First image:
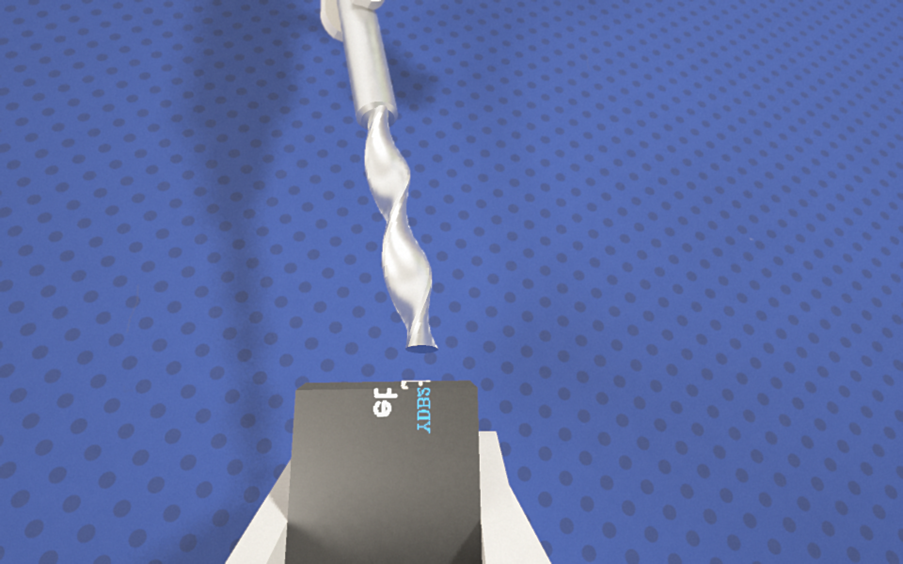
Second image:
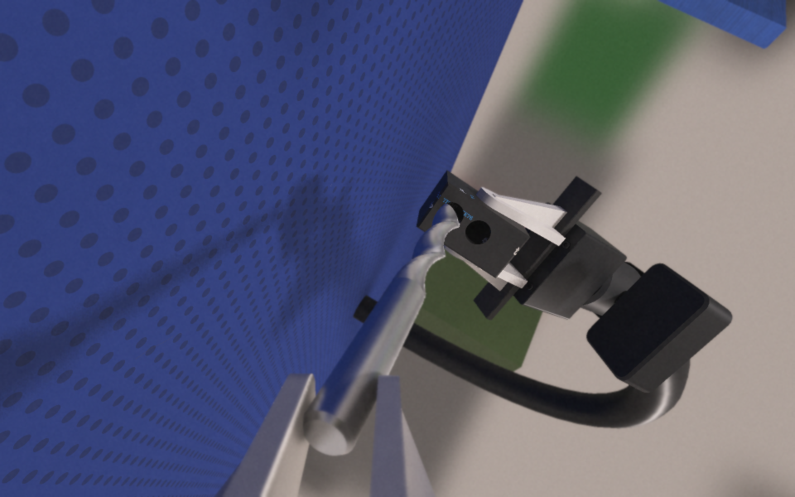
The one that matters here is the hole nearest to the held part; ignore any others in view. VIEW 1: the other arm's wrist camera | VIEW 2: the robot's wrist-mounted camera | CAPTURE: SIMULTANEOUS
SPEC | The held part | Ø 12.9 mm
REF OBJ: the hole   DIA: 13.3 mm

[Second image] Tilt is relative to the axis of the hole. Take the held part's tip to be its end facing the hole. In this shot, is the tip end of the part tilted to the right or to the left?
It's tilted to the right.
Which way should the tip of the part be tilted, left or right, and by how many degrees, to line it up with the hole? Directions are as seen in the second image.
Left, 13 degrees
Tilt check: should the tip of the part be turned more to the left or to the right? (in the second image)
left
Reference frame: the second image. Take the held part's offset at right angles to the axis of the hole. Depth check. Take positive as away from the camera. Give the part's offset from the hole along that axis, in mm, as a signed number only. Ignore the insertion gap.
-2.4
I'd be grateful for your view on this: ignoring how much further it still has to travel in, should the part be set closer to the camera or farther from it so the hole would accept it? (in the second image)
farther
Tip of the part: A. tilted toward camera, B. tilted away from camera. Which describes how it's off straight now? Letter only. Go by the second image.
A
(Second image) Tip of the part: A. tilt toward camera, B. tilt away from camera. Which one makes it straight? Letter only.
B
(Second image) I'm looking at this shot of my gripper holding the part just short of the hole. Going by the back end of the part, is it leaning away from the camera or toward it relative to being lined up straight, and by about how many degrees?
Away from the camera, 4°
